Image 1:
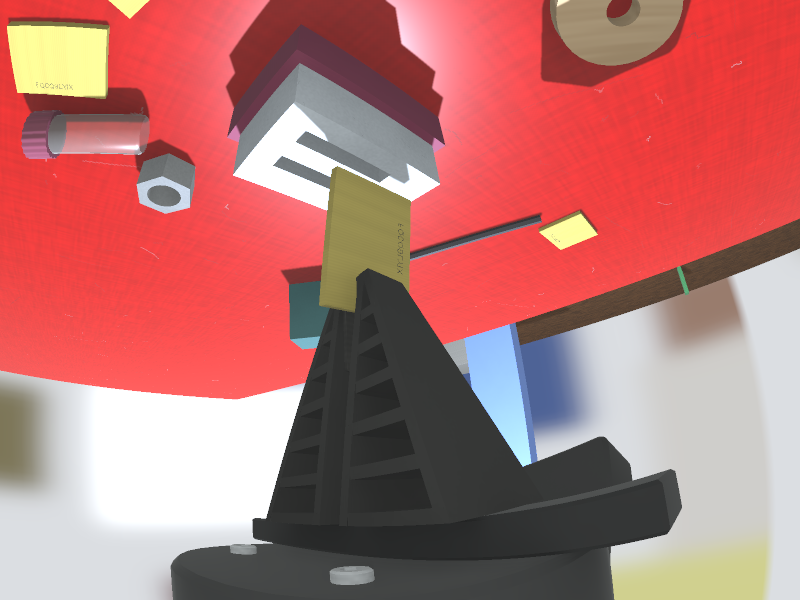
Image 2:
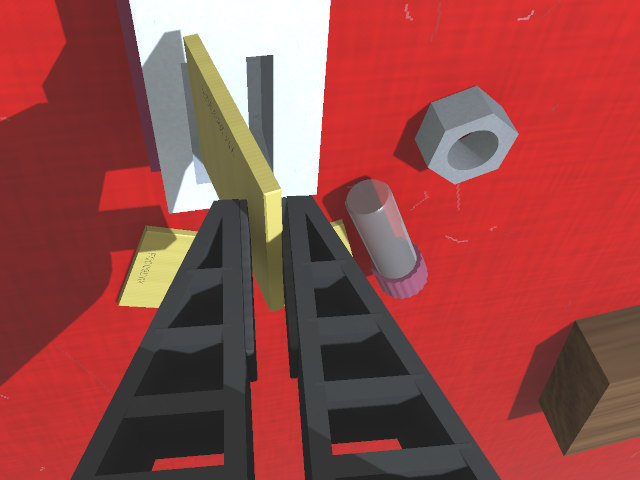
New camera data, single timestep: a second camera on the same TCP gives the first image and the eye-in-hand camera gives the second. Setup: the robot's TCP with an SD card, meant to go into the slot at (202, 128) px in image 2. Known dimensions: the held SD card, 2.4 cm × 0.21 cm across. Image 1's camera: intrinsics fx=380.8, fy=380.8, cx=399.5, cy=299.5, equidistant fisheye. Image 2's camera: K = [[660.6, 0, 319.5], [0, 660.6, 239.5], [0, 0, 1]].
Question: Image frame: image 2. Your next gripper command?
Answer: Tilt the SD card's rear end 11° left, pivoting on its leading end. Move the SD card 8.7 mm away from the camera. Then guide it straight in.
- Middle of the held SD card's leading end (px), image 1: (373, 185)
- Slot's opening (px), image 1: (345, 158)
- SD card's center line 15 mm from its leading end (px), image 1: (370, 241)
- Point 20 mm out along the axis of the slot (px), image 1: (349, 229)
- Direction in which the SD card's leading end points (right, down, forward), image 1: [0.02, -0.98, 0.21]
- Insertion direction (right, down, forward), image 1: [-0.11, -0.94, 0.34]
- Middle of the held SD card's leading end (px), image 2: (199, 102)
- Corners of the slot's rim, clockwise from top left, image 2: (180, 63), (209, 60), (220, 181), (196, 184)
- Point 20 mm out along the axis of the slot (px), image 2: (217, 217)
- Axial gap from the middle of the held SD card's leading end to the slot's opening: 4.2 mm
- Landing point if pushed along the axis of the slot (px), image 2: (196, 85)
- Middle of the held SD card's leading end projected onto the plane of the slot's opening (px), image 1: (372, 172)

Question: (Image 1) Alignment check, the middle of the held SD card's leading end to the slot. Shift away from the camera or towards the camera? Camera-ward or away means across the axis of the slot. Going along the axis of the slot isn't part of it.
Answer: Towards

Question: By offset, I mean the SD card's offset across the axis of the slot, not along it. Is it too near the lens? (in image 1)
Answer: No

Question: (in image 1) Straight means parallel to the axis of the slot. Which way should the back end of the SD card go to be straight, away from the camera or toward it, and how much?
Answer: Toward the camera, 8 degrees.

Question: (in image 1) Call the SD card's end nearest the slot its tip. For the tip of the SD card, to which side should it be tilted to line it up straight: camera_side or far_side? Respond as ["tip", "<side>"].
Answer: ["tip", "far_side"]
